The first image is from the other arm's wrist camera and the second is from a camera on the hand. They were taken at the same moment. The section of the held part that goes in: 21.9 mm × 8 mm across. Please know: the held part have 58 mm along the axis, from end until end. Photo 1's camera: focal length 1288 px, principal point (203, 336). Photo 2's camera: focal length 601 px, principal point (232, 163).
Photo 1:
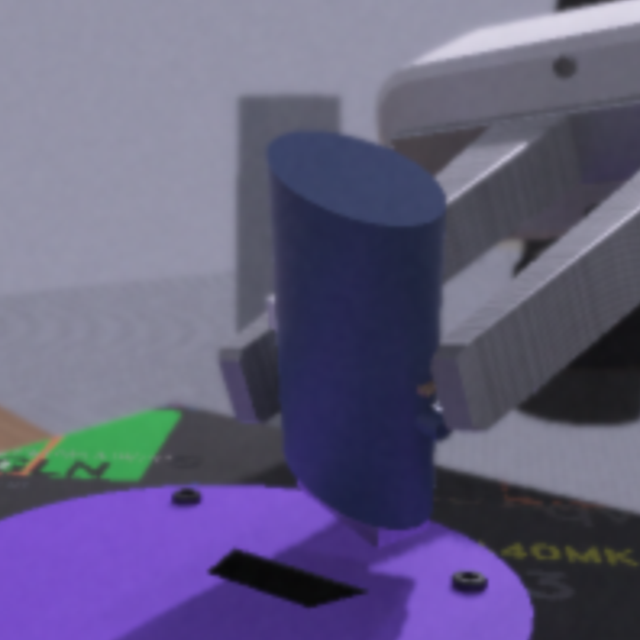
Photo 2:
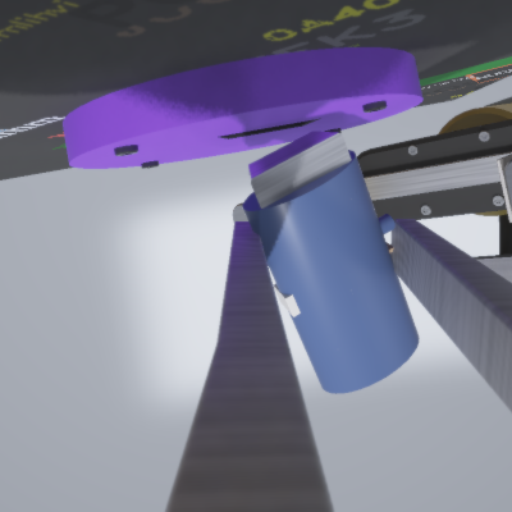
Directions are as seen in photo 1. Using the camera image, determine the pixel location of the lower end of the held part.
(356, 505)
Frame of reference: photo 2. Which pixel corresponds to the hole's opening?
(267, 130)
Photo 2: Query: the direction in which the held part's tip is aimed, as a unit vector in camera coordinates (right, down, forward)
[-0.37, -0.86, -0.35]
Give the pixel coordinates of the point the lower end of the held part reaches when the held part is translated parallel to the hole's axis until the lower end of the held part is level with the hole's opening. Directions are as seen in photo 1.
(354, 549)
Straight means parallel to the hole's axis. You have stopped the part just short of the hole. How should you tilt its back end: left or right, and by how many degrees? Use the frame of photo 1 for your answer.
Right, 2°
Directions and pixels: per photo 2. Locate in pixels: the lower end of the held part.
(288, 151)
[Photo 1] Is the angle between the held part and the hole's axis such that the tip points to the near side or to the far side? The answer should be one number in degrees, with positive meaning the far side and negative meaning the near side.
27
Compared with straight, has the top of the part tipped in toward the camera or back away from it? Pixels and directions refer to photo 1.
It has tipped 27 degrees in toward the camera.
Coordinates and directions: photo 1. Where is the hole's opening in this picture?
(278, 579)
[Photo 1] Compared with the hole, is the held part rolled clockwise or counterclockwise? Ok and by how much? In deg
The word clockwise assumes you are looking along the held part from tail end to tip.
clockwise, 11°
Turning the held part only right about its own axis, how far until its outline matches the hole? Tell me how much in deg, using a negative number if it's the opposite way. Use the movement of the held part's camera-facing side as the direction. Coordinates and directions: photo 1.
11
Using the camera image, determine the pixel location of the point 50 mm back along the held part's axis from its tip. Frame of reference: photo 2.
(359, 333)
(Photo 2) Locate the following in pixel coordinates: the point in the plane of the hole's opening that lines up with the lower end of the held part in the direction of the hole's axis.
(282, 119)
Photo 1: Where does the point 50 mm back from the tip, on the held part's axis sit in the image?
(353, 230)
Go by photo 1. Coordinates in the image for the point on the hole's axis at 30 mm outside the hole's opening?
(281, 374)
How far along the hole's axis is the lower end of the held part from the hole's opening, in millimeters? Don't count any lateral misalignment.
6.9 mm
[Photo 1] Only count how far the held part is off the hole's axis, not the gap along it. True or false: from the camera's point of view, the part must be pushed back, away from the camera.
False
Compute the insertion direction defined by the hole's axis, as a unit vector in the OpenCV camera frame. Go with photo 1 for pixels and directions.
[0.00, 0.98, 0.21]
